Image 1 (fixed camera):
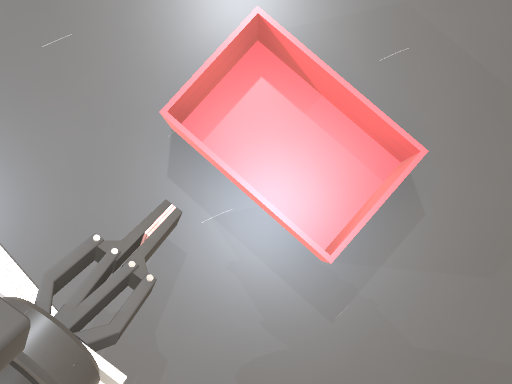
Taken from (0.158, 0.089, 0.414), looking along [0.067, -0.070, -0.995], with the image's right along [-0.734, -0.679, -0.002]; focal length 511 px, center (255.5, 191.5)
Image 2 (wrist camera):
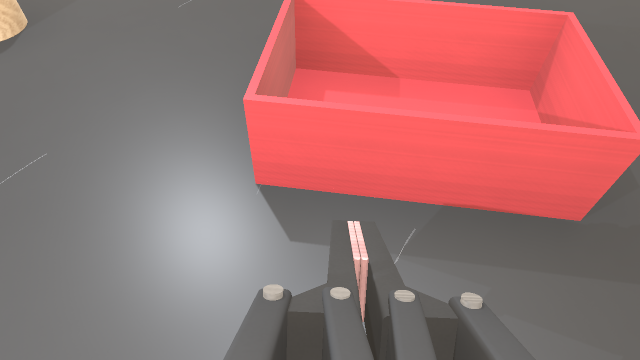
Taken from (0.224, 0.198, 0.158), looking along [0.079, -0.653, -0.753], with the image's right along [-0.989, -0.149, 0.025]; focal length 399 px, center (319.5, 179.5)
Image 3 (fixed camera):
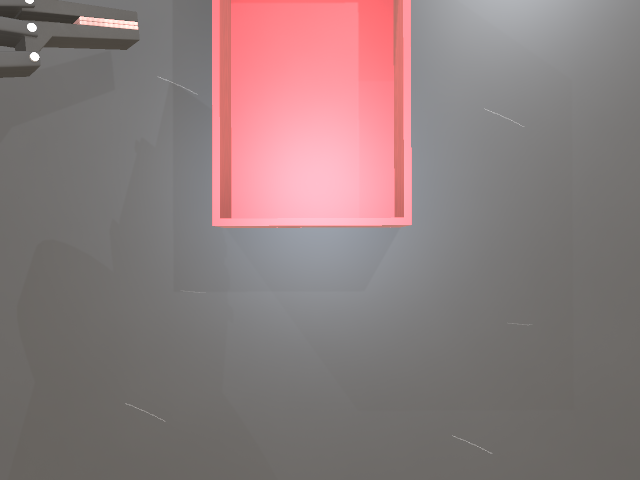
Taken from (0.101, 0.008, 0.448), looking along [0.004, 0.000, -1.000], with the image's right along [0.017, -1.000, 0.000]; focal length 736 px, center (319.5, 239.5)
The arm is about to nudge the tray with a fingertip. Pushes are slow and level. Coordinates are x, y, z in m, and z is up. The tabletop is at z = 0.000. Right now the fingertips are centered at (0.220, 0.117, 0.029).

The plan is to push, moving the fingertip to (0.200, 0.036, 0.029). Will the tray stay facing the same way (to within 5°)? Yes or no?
Yes

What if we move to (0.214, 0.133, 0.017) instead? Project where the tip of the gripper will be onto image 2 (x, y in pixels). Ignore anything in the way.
(361, 302)

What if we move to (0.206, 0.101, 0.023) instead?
(388, 226)

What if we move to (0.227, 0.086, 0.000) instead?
(338, 222)

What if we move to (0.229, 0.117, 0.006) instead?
(326, 273)

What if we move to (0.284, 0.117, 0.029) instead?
(187, 223)

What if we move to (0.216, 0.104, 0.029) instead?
(365, 220)
